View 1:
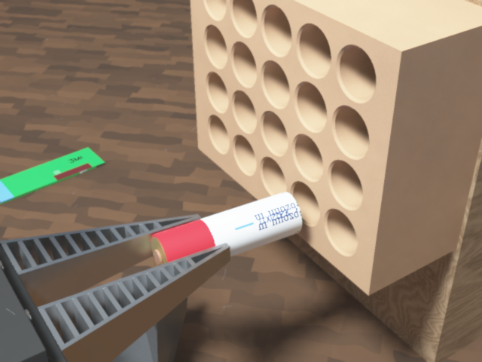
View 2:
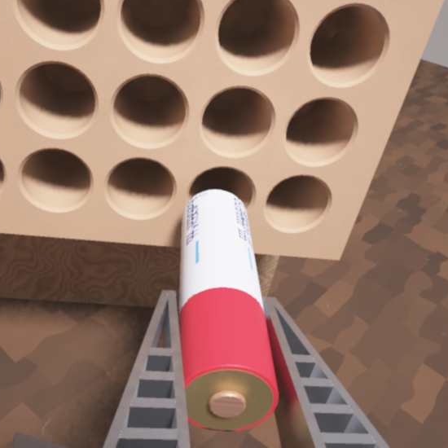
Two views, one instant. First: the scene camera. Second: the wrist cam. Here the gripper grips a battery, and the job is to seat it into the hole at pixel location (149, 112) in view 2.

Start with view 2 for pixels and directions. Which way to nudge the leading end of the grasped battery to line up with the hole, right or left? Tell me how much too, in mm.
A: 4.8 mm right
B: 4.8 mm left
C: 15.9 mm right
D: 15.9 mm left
D
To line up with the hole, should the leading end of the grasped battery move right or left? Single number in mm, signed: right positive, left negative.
-15.9
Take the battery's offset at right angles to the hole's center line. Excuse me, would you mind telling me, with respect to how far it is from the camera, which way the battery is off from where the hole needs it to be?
Too far from the camera
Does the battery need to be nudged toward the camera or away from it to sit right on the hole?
Toward it
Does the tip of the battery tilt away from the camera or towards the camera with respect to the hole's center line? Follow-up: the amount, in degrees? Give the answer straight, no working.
Away, 2°
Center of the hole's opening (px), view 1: (273, 133)
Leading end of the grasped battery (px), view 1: (291, 212)
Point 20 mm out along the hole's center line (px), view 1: (240, 145)
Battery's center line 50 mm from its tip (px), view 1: (199, 243)
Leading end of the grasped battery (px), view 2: (214, 217)
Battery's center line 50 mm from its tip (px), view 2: (222, 329)
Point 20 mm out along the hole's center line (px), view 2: (149, 142)
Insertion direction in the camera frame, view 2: [-0.07, -0.54, 0.84]
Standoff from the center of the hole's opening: 6.5 mm
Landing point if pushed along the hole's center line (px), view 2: (212, 206)
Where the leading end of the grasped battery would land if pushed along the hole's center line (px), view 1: (301, 208)
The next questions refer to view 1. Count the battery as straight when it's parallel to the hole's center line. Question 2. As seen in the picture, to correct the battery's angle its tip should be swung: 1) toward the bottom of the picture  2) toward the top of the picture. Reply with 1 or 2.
2
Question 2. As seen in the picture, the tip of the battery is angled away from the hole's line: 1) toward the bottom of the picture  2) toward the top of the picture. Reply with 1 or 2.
1
